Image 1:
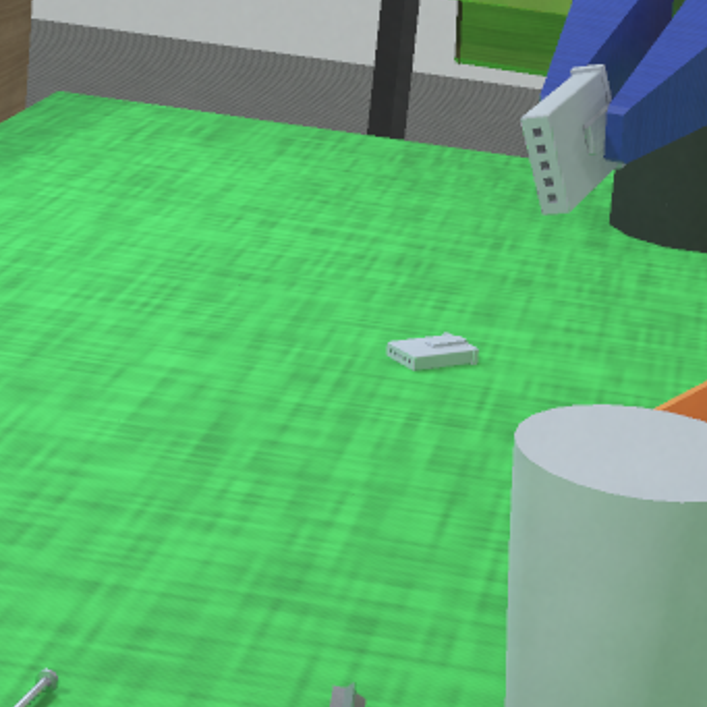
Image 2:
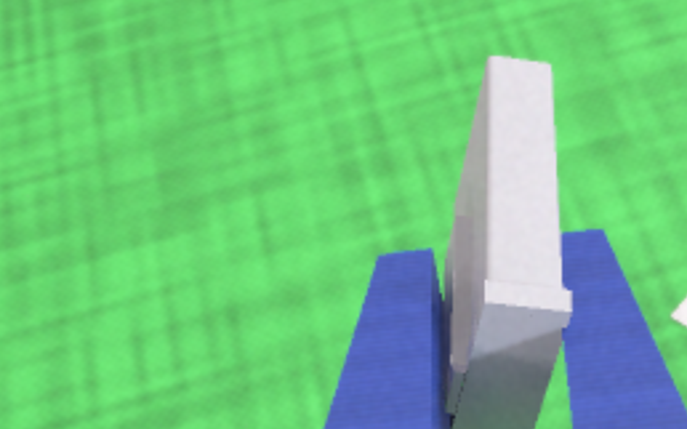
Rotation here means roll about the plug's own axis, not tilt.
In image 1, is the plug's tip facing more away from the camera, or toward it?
toward
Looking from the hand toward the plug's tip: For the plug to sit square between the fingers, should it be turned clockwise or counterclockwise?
counterclockwise
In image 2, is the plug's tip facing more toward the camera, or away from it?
away
